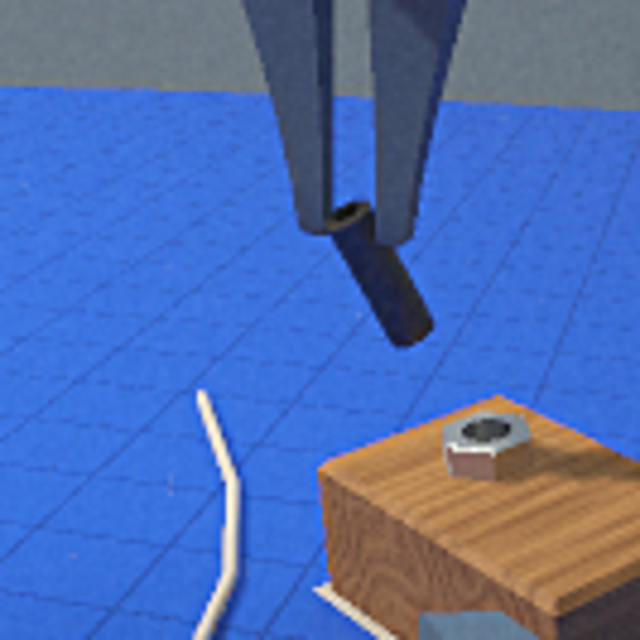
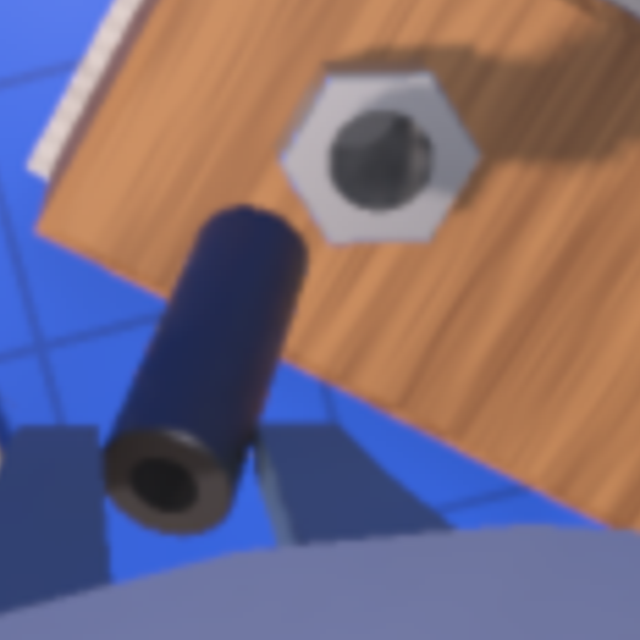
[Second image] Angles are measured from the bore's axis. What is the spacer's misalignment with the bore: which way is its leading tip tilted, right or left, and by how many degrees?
Right, 19 degrees

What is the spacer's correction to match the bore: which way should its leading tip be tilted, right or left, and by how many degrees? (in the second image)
Left, 19 degrees

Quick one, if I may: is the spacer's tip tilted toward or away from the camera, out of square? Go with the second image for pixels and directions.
Toward

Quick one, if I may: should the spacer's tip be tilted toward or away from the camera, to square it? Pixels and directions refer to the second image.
Away

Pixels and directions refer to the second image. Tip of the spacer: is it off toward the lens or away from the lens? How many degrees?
Toward the lens, 11°

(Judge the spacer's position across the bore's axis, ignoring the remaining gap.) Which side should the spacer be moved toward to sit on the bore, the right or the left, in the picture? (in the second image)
right

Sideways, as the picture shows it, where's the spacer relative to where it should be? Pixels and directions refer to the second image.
Too far left
